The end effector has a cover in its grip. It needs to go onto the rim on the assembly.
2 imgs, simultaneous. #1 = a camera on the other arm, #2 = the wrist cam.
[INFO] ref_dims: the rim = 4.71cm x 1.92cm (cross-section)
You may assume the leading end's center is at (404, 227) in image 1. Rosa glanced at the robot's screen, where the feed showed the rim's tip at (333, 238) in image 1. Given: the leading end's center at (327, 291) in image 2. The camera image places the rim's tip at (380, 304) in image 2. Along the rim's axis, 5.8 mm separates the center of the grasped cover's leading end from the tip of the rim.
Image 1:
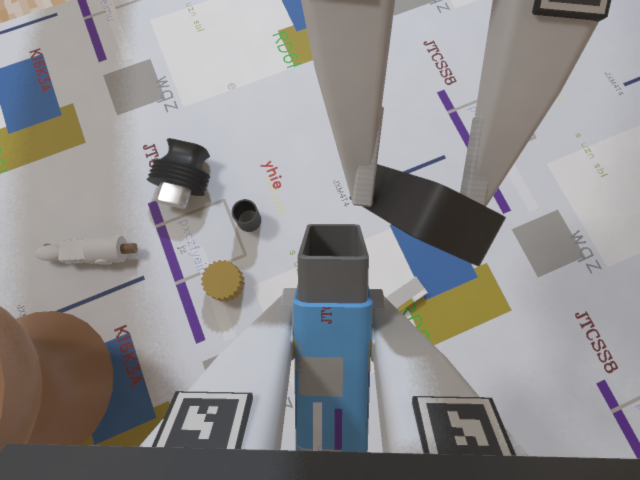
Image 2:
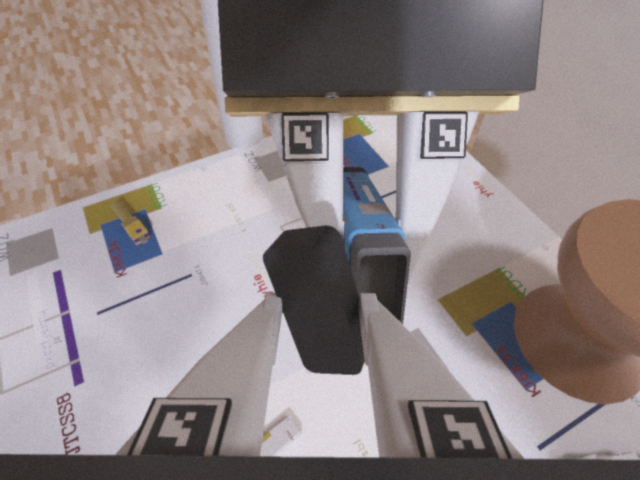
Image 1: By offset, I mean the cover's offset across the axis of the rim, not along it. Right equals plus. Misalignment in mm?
21 mm

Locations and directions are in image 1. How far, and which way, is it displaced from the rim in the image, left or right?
21 mm right

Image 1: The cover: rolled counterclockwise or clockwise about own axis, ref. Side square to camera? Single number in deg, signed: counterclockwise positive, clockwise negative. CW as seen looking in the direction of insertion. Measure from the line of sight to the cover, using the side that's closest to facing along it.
30

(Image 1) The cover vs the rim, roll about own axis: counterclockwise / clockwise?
counterclockwise

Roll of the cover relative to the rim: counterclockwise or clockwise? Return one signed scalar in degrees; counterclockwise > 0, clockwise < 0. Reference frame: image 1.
17

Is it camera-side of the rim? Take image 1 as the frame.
Yes.

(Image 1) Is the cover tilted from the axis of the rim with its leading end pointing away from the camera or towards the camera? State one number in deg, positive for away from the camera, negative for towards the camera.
-7

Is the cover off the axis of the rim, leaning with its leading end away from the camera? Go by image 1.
no

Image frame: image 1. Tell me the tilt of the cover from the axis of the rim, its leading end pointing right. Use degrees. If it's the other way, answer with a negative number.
-24

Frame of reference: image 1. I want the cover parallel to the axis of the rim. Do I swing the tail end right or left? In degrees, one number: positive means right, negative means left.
-24

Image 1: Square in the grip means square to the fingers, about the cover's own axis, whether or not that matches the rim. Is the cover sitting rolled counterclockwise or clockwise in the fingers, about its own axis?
counterclockwise

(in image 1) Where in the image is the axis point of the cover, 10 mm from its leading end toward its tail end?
(420, 196)

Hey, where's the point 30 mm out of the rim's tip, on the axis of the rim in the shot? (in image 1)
(334, 140)

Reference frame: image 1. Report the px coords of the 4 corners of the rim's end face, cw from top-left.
(307, 223), (359, 224), (369, 259), (296, 258)

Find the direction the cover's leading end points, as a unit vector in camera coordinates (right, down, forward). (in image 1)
[-0.42, 0.89, 0.15]

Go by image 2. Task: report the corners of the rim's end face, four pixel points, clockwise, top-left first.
(357, 248), (411, 246), (400, 352), (352, 355)

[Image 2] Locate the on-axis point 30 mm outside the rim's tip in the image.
(401, 359)

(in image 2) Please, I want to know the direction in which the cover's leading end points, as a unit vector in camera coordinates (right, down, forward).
[0.34, -0.47, 0.81]

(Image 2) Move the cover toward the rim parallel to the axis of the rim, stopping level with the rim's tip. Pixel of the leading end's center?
(325, 282)

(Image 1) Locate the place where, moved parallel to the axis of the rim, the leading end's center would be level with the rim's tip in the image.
(403, 247)

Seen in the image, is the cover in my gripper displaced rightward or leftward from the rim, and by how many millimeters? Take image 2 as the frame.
Leftward, 17 mm

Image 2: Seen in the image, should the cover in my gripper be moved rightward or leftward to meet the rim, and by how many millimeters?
Rightward, 17 mm

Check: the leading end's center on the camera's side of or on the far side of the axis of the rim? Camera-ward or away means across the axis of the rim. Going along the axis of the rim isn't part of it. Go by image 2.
camera's side

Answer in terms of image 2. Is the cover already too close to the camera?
Yes
